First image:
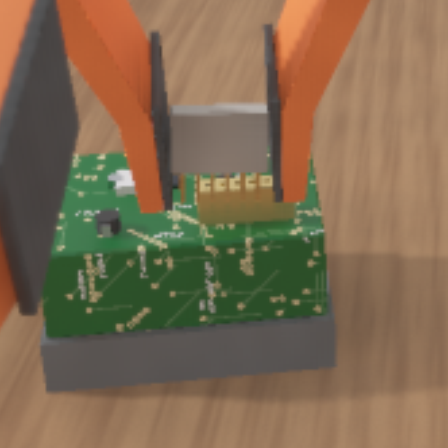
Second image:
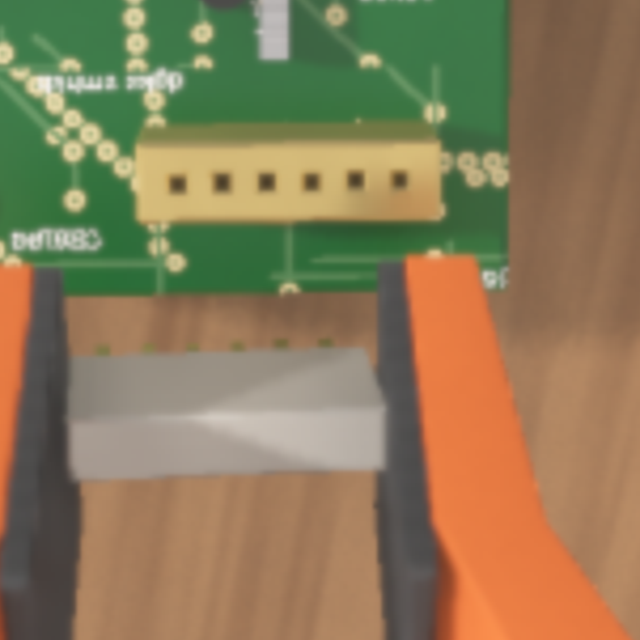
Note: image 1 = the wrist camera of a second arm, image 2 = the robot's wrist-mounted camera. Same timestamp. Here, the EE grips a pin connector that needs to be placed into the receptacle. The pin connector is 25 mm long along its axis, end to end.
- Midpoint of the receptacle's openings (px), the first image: [245, 182]
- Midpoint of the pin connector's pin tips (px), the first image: [220, 200]
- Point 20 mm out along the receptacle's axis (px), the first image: [240, 109]
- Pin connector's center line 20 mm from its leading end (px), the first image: [219, 125]
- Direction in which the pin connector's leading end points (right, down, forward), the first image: [-0.04, 0.90, 0.43]
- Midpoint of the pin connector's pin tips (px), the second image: [214, 348]
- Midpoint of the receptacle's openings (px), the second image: [289, 182]
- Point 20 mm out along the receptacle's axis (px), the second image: [293, 233]
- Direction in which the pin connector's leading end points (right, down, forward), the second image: [-0.08, -0.30, 0.95]
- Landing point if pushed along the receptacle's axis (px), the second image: [215, 340]
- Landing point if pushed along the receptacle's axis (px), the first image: [221, 210]
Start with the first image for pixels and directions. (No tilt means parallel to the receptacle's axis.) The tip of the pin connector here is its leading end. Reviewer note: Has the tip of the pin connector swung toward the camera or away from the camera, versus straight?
The tip has swung 2° away from the camera.
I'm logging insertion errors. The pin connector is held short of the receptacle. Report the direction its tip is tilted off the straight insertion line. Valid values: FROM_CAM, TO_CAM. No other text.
FROM_CAM
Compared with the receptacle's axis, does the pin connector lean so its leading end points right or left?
Left
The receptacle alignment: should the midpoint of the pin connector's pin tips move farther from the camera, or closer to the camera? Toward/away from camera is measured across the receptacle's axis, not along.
Farther
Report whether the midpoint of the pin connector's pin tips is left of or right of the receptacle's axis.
Left
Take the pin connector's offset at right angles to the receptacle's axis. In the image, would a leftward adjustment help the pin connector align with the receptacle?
No
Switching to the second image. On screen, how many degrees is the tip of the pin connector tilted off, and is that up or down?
2°, up
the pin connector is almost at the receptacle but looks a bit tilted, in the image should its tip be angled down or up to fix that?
its tip should be angled down.
